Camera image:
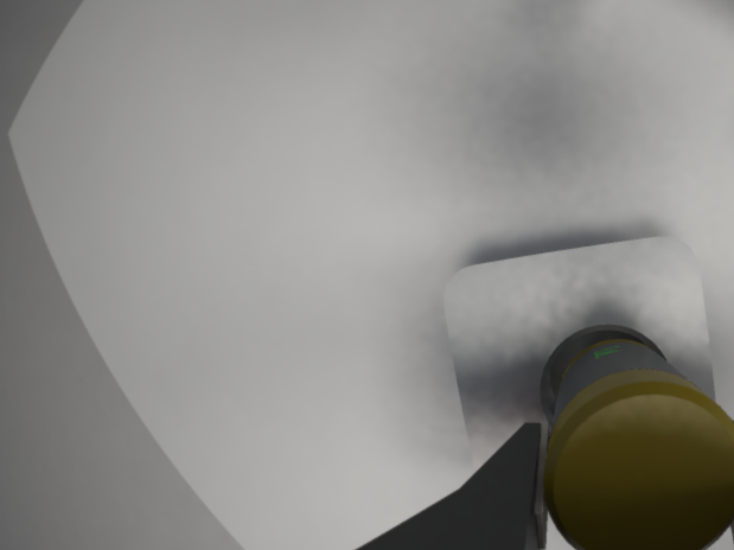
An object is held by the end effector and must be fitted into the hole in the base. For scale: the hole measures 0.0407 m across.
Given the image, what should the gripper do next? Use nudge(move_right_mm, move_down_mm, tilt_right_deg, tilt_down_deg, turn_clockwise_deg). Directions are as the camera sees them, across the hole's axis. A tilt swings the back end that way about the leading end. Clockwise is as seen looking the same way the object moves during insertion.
nudge(-3.3, -1.4, 0, 0, 0)

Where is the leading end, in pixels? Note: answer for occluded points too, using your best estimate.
(617, 396)

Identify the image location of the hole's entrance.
(607, 391)

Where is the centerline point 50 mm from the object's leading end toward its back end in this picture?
(633, 441)

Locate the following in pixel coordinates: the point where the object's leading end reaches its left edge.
(565, 396)

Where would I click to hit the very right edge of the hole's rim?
(667, 391)

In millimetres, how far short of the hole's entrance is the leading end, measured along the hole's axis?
Unclear from nearly end-on: probably 0 to 14 mm. A look from the side would help.

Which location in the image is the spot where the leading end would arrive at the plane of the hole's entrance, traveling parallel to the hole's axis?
(617, 395)

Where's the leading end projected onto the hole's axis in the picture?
(607, 392)
